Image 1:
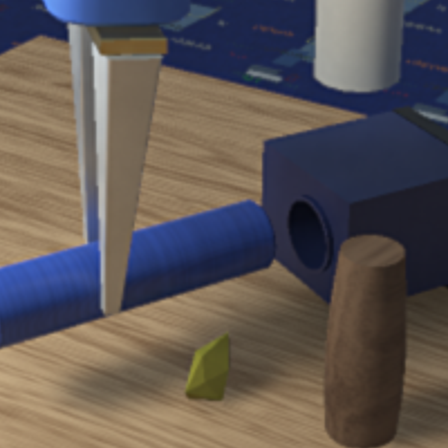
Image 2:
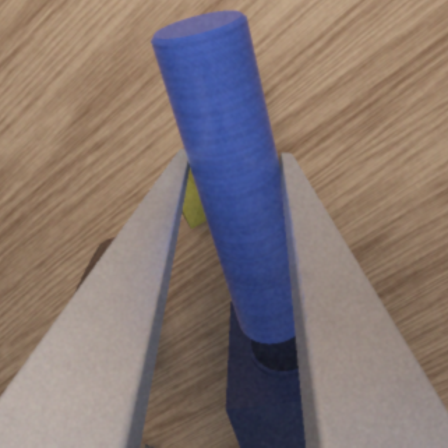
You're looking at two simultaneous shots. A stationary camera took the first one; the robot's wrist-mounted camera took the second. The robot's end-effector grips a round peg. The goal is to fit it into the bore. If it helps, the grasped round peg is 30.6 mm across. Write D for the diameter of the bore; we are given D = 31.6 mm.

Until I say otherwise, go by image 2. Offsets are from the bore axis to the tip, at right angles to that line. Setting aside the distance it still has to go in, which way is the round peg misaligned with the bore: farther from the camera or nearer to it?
Nearer
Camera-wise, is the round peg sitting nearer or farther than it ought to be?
nearer
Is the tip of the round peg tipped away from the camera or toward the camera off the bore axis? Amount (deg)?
Toward, 1°
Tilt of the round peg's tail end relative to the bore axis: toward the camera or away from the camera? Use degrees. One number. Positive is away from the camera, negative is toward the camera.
1
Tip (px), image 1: [259, 233]
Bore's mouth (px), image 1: [306, 235]
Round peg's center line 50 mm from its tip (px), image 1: [154, 264]
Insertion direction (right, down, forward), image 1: [0.84, -0.22, 0.49]
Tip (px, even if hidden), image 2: [274, 313]
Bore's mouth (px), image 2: [285, 338]
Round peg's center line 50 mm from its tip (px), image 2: [249, 217]
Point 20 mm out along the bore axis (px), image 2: [277, 307]
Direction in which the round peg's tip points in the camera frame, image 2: [0.22, 0.89, 0.40]
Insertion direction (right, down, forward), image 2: [0.22, 0.88, 0.42]
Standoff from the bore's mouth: 24.6 mm
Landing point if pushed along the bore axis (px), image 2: [285, 353]
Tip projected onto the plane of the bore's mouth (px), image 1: [308, 220]
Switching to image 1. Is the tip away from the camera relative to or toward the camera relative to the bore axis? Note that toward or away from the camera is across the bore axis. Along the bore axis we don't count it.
Toward
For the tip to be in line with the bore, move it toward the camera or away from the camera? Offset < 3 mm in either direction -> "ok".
Away
